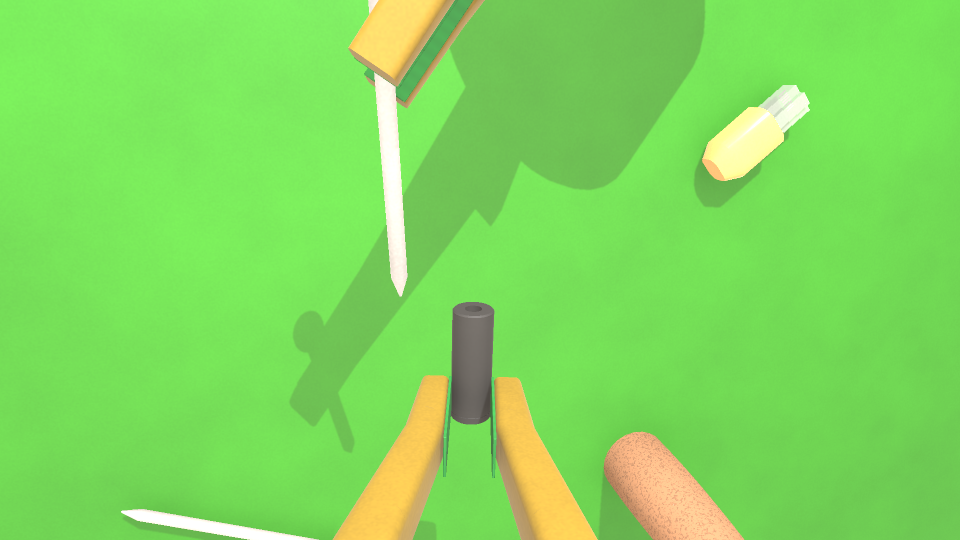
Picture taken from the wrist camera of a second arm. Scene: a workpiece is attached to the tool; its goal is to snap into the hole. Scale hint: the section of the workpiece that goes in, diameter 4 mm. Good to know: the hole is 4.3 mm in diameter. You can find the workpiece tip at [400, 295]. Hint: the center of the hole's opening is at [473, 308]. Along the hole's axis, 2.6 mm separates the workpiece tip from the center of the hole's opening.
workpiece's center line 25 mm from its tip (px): [394, 209]
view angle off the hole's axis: 68.5°
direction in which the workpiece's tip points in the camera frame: [-0.01, 0.81, 0.58]
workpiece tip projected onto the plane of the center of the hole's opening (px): [400, 305]
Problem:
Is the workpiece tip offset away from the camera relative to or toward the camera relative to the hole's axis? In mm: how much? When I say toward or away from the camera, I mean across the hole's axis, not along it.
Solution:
2 mm away
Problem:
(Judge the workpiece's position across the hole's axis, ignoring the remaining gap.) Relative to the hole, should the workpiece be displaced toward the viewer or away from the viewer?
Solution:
Toward the viewer
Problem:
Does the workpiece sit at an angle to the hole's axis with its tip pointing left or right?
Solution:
right
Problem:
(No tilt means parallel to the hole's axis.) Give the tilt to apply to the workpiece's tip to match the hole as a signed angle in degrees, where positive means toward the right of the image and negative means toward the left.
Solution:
-1.8°
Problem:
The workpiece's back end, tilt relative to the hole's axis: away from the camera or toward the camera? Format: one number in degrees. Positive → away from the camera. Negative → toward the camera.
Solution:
-17.7
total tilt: 17.7°
